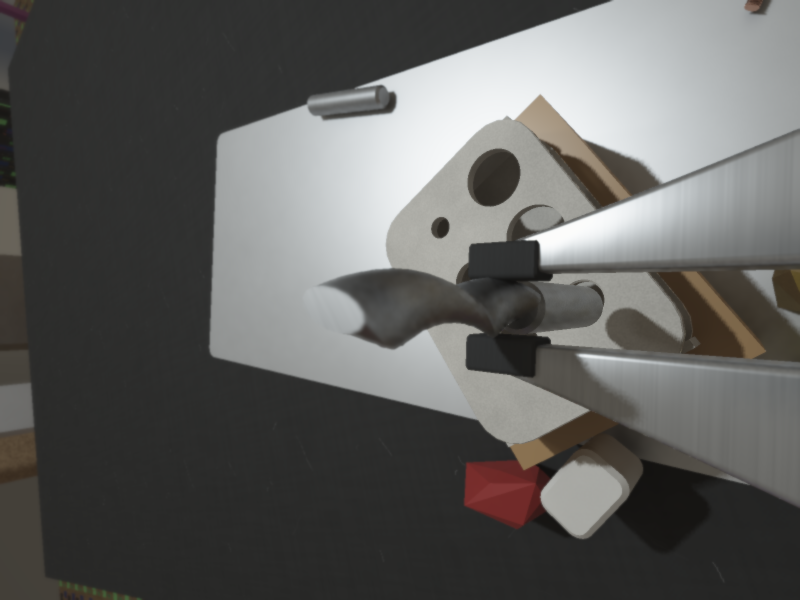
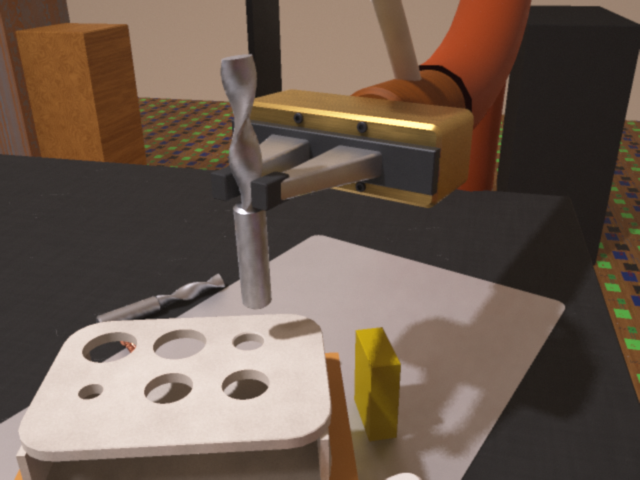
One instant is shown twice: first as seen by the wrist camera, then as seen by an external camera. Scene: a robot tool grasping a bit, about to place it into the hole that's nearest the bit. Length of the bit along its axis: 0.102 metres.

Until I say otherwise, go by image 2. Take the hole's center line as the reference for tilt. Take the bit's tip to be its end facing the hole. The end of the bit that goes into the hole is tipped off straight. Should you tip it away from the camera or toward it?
toward
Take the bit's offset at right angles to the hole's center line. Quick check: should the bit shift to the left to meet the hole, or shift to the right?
It should shift to the left.
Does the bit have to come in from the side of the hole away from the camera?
Yes
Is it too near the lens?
No
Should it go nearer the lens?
Yes
